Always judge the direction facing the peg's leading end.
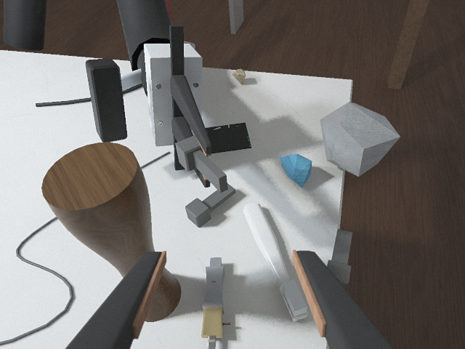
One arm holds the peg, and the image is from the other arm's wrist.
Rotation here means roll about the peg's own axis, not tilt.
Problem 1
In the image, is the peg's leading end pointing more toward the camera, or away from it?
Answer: toward
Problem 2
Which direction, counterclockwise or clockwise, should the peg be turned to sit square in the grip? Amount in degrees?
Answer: clockwise, 10 degrees
